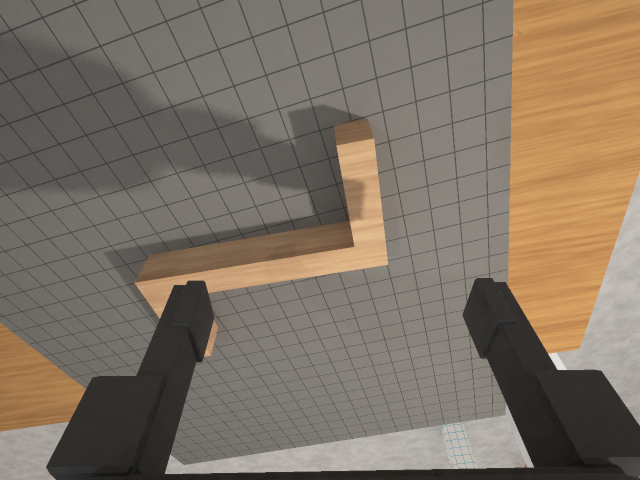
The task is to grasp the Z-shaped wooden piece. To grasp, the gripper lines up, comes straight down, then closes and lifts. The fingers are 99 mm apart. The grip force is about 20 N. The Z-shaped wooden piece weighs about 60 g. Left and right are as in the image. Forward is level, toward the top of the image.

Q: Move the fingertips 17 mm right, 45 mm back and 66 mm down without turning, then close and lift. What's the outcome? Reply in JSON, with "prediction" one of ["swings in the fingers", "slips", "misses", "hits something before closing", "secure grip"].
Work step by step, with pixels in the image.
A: Open fingertips: (276, 269) and (440, 268)
Their height above the table: 10 mm
Way in: a finger hits the Z-shaped wooden piece at (263, 284).
Answer: {"prediction": "hits something before closing"}

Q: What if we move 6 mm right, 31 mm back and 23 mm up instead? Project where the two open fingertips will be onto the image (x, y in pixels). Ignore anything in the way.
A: (227, 399) and (484, 395)

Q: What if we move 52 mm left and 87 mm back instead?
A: (141, 415) and (329, 412)

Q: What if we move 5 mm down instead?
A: (213, 290) and (463, 287)
